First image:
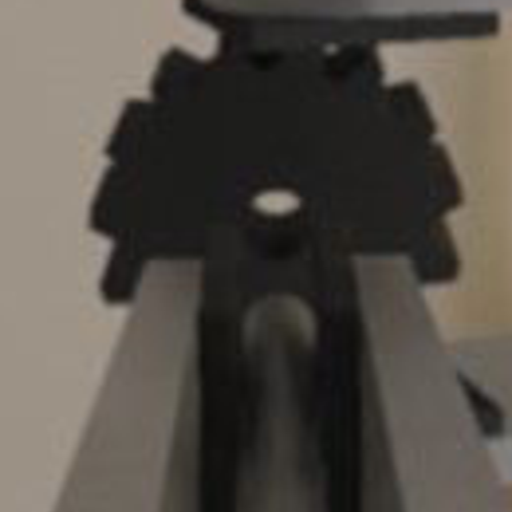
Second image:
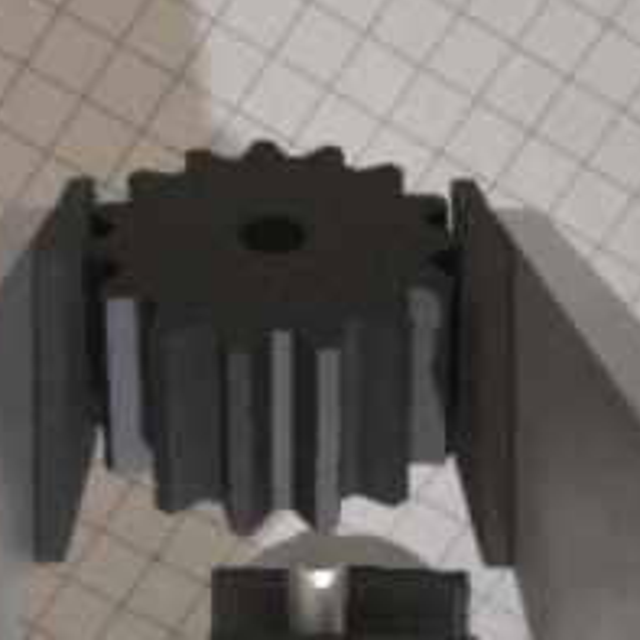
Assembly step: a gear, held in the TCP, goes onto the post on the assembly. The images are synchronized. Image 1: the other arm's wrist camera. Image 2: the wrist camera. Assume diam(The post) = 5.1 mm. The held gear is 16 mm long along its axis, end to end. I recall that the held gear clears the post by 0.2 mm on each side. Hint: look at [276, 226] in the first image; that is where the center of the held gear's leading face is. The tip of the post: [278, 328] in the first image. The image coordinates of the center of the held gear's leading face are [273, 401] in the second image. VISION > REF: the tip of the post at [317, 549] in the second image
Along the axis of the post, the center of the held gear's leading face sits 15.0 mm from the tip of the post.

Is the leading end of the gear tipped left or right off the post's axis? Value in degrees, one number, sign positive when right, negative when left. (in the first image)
0
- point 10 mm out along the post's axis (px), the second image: [318, 452]

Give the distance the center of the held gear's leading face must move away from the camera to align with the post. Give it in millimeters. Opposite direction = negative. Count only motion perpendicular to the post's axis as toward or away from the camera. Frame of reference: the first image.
3.7
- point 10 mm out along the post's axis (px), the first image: [278, 289]
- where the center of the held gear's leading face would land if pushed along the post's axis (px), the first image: [277, 277]
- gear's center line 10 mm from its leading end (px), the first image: [276, 196]
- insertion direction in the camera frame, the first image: [0.01, 0.01, -1.00]
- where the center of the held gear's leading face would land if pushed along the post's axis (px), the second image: [273, 548]
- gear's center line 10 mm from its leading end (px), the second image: [272, 296]

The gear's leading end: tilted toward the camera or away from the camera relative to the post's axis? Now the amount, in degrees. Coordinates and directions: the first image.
0°

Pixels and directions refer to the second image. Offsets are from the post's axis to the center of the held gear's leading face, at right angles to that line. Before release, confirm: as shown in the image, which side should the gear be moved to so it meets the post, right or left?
Right
